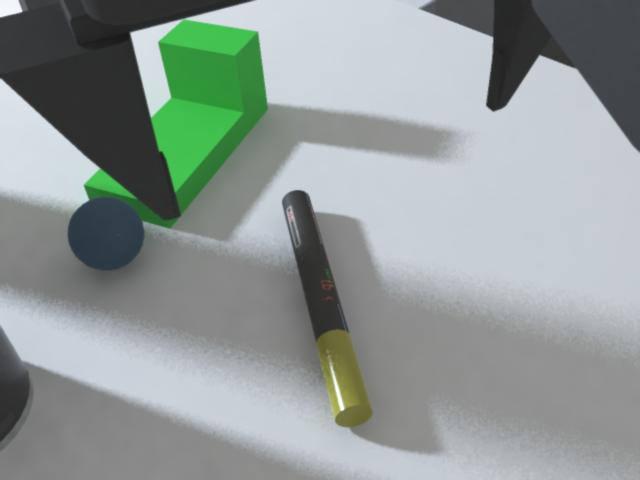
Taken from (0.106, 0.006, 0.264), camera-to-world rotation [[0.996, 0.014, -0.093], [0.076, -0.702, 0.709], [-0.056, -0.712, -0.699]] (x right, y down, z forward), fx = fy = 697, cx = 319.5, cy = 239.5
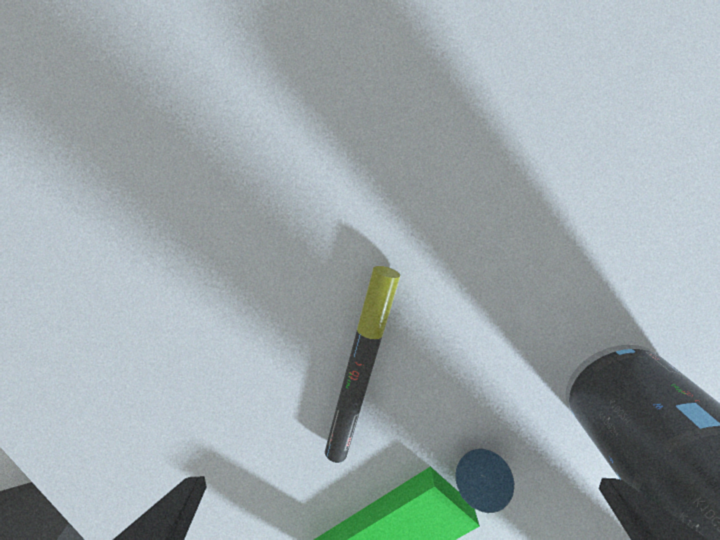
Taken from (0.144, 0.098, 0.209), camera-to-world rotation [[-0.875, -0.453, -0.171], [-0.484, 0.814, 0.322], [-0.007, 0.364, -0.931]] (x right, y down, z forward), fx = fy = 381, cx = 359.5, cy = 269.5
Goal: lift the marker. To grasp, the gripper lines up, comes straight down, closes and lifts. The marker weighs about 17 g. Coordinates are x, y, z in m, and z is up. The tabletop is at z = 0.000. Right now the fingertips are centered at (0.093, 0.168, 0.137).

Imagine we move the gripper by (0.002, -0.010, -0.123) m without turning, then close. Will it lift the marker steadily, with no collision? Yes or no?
No

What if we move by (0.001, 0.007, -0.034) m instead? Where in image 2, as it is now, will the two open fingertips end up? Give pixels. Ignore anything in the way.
(231, 407) and (524, 408)

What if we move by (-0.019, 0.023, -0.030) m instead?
(265, 466) and (546, 466)
